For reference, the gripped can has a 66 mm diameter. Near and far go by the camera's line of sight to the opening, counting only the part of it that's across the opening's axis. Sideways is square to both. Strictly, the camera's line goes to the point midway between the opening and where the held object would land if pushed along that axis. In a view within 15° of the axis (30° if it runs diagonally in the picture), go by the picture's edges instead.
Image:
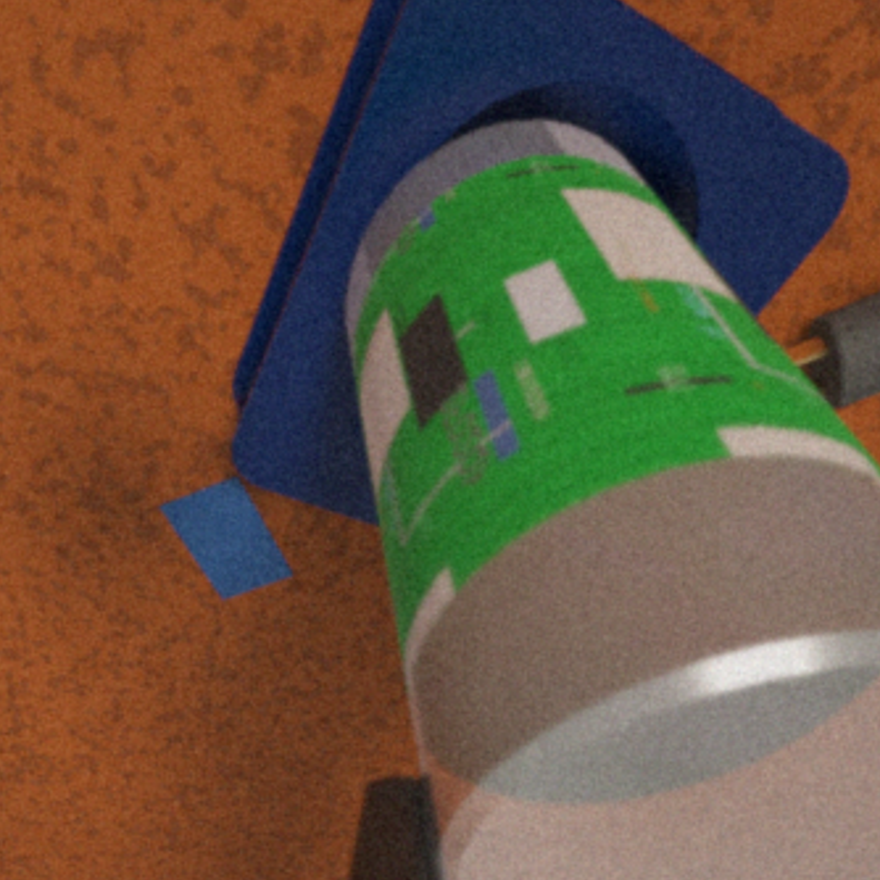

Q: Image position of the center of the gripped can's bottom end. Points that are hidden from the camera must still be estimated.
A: (497, 299)
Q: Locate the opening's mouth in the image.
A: (535, 274)
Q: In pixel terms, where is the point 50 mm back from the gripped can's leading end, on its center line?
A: (552, 429)
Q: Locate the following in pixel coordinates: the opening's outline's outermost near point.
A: (467, 120)
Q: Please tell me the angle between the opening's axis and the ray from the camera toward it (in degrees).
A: 28°
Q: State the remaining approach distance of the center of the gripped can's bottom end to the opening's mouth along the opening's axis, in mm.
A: 2.3 mm
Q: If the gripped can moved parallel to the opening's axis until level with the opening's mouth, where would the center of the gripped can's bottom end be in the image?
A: (495, 295)
